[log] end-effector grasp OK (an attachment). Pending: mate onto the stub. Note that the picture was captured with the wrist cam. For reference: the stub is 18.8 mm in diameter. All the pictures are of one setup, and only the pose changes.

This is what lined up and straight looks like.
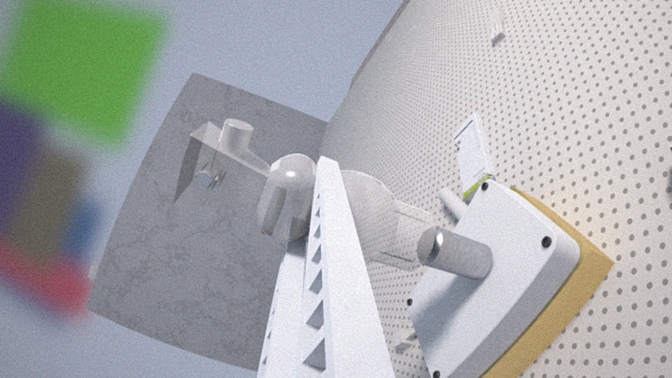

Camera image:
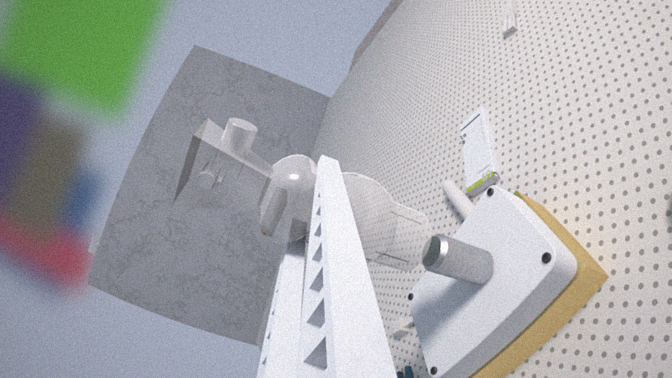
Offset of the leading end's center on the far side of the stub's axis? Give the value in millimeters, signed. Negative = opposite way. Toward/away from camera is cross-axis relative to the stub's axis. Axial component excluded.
1.9
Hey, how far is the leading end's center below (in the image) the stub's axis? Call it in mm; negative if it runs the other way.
-1.4
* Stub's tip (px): [431, 251]
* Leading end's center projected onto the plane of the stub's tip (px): [429, 247]
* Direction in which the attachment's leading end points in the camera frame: [0.88, 0.35, 0.31]
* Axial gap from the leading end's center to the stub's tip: 10.6 mm

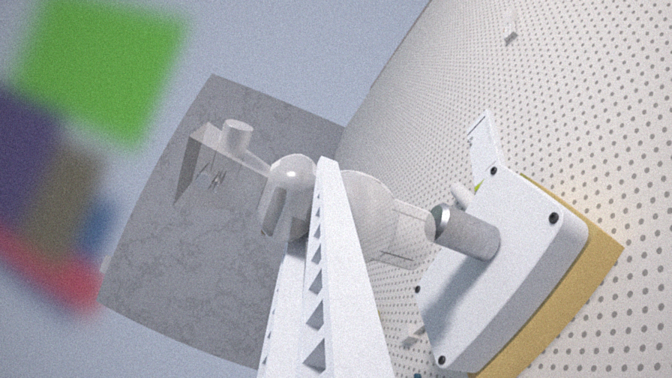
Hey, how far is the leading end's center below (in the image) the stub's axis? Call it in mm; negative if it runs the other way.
11.0
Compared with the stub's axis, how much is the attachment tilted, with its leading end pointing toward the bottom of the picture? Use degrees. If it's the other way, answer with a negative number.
-2
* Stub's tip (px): [433, 220]
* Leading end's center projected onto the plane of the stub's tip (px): [424, 243]
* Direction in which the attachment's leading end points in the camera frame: [0.91, 0.33, 0.24]
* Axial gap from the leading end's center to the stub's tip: 4.0 mm

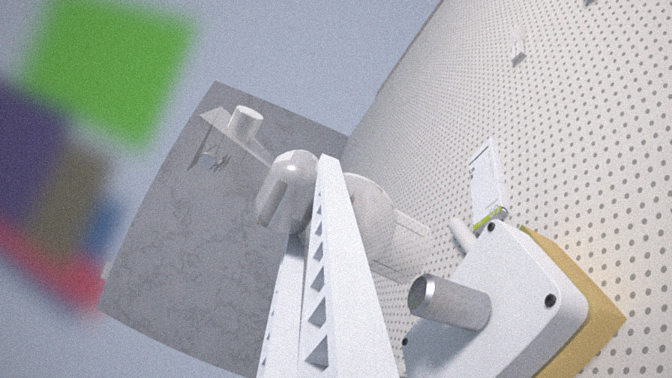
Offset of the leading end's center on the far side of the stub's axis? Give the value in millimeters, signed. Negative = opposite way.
9.7
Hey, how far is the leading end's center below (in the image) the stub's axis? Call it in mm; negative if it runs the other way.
-14.7
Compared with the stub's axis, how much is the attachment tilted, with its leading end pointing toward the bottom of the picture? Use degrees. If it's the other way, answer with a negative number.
5
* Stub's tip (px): [416, 293]
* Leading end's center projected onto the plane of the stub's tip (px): [419, 257]
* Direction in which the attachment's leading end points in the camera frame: [0.87, 0.47, 0.18]
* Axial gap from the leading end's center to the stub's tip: 3.7 mm

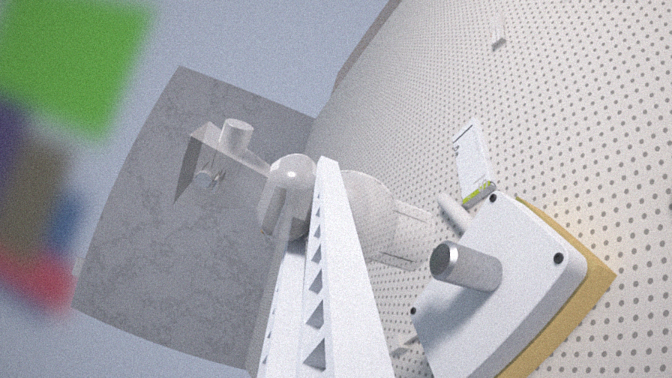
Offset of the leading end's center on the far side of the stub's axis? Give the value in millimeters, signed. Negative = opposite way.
5.2
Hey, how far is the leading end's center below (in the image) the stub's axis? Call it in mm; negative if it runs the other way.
-4.4
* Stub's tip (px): [439, 259]
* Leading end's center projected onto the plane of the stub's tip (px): [436, 248]
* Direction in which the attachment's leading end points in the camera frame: [0.91, 0.34, 0.23]
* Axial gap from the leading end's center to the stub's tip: 11.5 mm

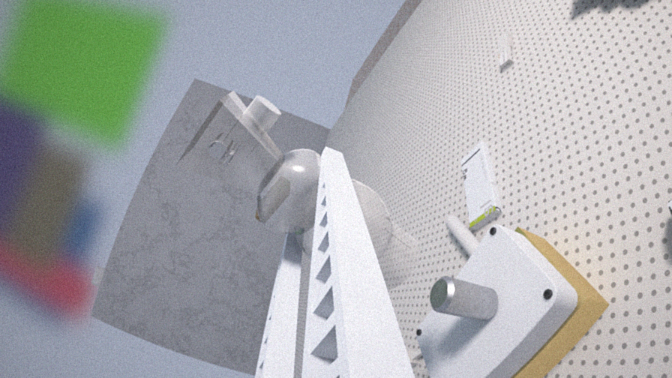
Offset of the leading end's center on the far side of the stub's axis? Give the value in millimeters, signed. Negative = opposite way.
1.9
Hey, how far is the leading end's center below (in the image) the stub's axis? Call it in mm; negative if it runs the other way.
-8.8
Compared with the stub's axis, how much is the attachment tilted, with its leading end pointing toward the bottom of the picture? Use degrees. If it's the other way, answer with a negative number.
14
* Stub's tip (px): [438, 293]
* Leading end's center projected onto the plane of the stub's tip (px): [441, 275]
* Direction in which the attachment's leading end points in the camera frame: [0.75, 0.57, 0.35]
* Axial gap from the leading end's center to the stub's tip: 27.3 mm

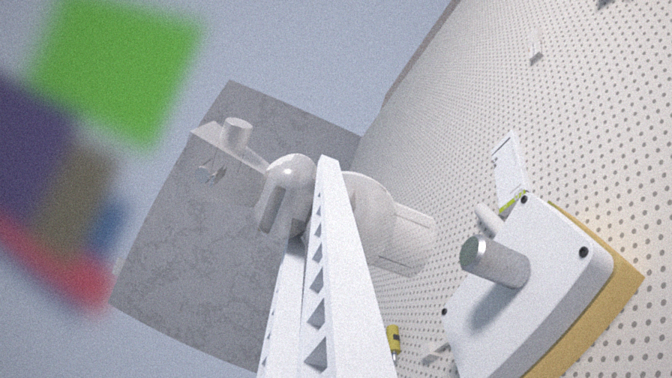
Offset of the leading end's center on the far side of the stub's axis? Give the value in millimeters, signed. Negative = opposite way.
-1.9
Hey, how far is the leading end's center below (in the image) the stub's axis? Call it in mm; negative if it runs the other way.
7.0
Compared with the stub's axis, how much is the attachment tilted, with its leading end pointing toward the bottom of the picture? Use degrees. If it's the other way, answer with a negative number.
-2
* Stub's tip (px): [468, 251]
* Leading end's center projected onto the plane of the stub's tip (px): [464, 266]
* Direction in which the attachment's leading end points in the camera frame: [0.92, 0.37, 0.11]
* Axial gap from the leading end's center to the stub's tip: 25.9 mm

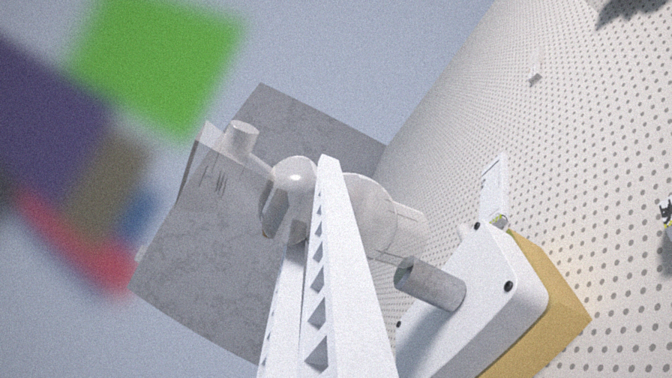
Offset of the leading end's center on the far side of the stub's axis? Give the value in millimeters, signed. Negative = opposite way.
-8.5
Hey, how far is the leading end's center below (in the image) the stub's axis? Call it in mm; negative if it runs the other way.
-15.4
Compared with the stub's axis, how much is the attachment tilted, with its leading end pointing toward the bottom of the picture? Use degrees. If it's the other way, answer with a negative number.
-8
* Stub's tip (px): [400, 270]
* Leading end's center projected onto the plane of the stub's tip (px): [420, 244]
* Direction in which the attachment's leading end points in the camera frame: [0.87, 0.32, 0.38]
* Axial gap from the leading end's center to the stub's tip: 6.4 mm
